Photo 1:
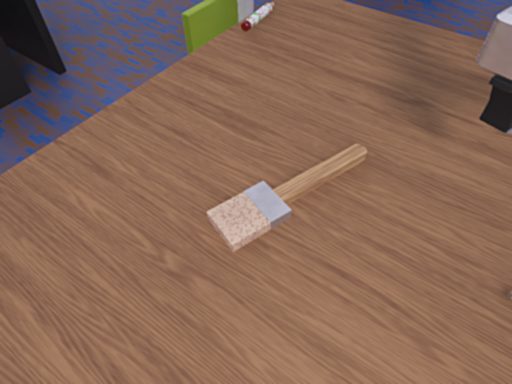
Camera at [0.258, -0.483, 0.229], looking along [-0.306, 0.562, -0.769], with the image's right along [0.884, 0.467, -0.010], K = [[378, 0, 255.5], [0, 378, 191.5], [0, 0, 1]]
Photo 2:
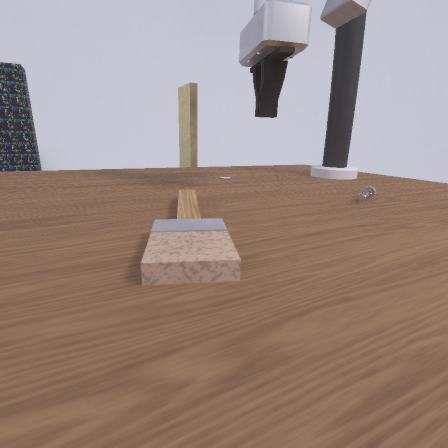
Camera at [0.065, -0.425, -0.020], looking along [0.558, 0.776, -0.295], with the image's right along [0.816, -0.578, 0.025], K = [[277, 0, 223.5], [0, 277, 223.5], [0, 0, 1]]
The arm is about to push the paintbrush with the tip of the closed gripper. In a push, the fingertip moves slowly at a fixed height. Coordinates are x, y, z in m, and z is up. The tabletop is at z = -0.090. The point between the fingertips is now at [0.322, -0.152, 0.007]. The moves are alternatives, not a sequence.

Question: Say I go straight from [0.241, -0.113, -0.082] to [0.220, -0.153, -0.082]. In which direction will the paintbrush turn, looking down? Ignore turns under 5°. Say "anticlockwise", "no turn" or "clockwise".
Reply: no turn

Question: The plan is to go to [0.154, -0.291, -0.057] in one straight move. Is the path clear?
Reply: Yes.

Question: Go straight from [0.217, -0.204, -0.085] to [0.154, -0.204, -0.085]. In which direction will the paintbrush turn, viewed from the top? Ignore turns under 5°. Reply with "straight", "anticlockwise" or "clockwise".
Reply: anticlockwise

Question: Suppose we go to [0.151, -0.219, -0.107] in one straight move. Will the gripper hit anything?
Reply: Yes.

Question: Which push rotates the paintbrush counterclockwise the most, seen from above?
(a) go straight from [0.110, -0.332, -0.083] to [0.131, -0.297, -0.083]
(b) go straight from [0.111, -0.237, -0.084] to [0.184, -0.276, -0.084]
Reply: (b)

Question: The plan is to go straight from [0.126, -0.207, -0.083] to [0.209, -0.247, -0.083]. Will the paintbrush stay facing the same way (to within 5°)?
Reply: No

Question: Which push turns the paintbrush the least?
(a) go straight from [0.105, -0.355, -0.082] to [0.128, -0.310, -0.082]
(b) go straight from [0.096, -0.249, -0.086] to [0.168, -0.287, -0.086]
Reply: (a)

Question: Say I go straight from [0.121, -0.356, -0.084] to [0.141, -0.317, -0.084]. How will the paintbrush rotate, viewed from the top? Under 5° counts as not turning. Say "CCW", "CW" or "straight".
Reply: straight

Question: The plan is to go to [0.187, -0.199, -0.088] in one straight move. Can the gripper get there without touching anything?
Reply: No.

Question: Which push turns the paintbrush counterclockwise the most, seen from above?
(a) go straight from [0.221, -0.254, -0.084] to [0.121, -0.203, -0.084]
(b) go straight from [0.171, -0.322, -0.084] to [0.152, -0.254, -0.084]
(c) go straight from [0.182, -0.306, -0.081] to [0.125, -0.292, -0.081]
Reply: (a)

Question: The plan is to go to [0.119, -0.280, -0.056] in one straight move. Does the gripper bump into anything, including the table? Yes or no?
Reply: No

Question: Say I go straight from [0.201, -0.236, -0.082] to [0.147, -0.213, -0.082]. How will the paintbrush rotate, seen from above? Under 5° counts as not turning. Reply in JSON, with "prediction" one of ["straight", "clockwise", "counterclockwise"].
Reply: {"prediction": "counterclockwise"}

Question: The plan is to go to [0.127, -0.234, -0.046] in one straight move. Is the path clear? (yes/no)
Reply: yes
